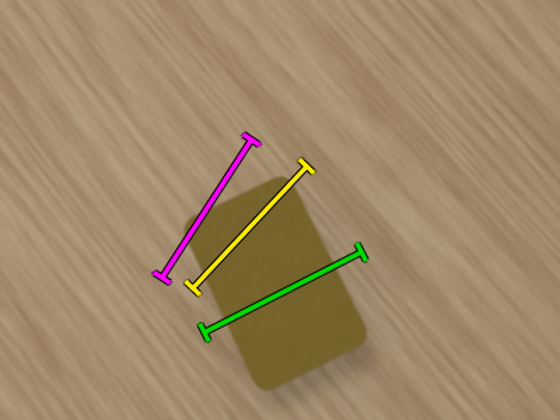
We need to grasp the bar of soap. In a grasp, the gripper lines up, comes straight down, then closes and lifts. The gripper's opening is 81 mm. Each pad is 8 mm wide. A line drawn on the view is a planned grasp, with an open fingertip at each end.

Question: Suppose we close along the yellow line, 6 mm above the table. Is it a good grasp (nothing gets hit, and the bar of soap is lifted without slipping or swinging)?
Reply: Yes.
